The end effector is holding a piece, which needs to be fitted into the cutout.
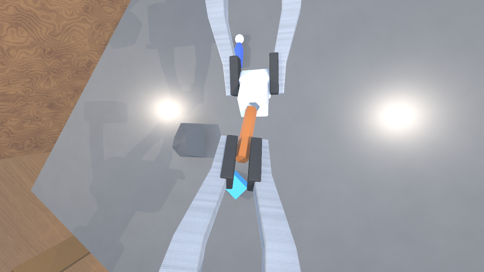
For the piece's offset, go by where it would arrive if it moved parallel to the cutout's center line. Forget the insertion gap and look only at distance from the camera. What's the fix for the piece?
Move it toward the camera.
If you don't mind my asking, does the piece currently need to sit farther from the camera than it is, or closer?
closer
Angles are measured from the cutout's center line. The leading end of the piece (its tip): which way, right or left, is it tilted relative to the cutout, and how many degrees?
Right, 3°
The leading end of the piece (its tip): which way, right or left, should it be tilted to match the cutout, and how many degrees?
Left, 3°
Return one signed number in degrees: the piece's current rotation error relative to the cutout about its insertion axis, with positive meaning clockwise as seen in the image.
12
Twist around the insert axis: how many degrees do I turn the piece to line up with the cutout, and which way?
12°, counterclockwise
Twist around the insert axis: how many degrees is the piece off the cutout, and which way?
12°, clockwise
